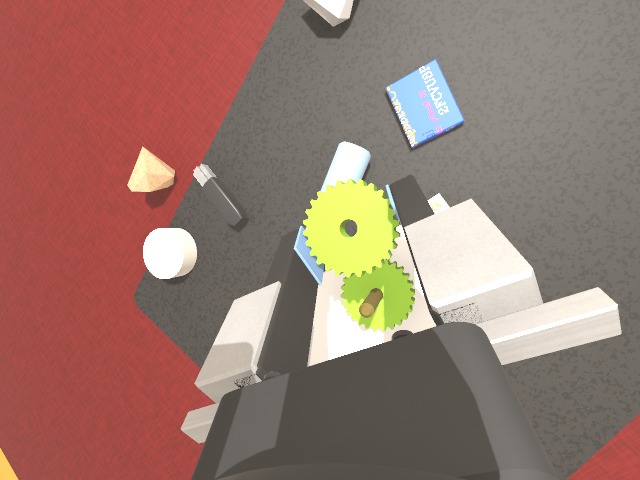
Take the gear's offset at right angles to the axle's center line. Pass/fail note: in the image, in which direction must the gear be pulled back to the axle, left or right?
Right
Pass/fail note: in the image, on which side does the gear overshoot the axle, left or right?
Left
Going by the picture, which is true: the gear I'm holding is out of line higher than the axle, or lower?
higher
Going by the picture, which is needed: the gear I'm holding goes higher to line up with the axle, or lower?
lower
